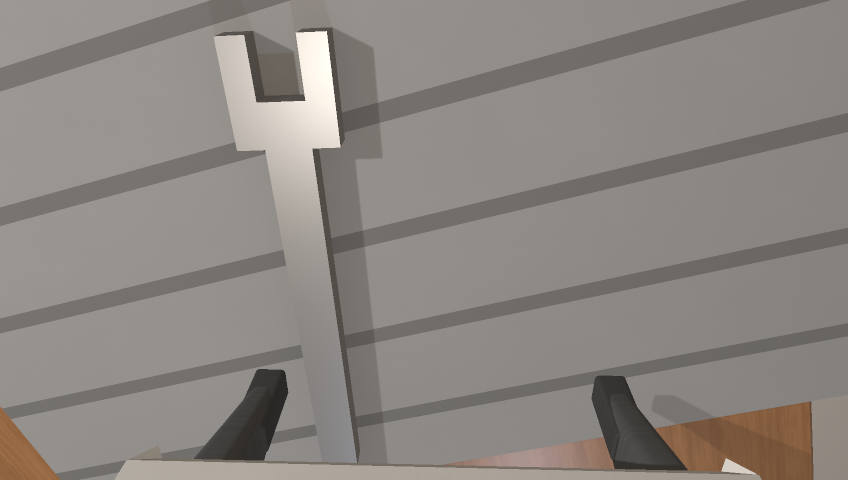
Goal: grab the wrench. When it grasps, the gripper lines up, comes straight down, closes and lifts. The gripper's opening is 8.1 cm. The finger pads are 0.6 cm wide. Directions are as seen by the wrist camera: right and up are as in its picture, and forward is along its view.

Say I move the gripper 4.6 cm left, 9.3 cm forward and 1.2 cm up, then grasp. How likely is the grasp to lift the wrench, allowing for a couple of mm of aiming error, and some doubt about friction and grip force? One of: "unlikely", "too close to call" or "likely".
likely
